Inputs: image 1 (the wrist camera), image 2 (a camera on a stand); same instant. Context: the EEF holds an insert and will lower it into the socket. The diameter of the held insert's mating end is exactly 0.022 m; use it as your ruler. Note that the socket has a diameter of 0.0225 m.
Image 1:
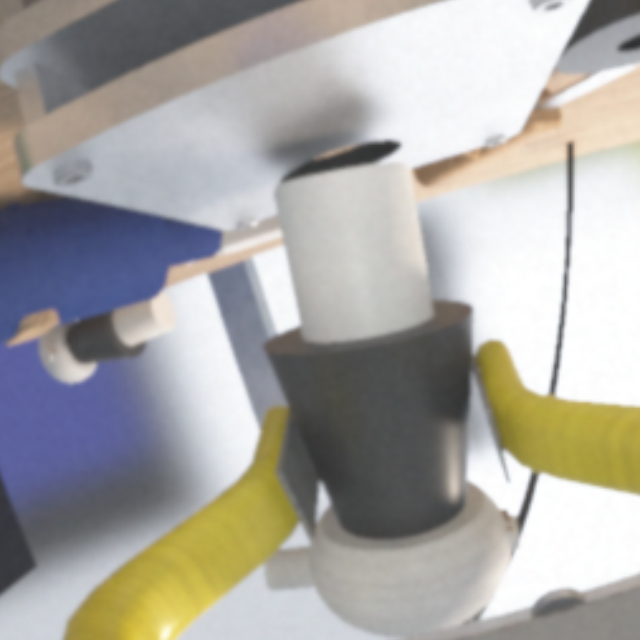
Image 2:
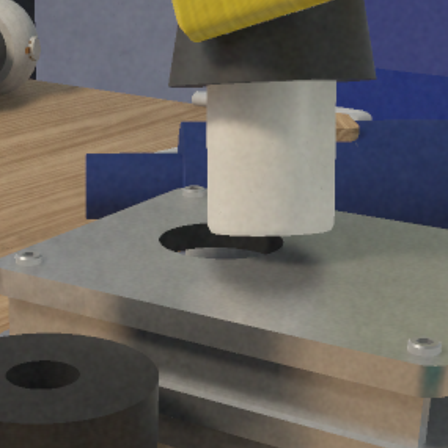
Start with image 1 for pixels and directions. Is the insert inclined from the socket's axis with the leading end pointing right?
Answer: Yes

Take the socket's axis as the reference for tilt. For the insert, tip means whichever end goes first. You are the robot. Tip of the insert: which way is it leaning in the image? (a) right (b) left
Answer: a

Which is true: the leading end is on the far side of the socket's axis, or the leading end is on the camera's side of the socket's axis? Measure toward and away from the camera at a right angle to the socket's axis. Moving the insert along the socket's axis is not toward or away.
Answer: Camera's side

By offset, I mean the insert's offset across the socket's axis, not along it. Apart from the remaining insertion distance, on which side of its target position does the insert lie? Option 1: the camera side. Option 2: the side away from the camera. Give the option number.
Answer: 1

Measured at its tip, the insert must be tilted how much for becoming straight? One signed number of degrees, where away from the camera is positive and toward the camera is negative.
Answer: +9°

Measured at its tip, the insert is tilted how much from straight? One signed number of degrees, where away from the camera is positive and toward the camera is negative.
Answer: -9°
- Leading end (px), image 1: (339, 173)
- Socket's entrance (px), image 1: (341, 164)
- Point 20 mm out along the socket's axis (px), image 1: (376, 271)
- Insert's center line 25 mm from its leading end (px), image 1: (367, 323)
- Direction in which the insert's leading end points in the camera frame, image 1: [-0.18, -0.95, -0.26]
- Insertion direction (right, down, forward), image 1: [-0.31, -0.94, -0.10]
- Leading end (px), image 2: (270, 230)
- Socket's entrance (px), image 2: (220, 240)
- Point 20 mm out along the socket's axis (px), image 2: (225, 130)
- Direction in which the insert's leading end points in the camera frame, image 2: [0.03, 0.97, 0.23]
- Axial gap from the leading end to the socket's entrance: 3.5 mm
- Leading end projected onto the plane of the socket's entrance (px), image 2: (269, 249)
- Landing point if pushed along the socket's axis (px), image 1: (332, 153)
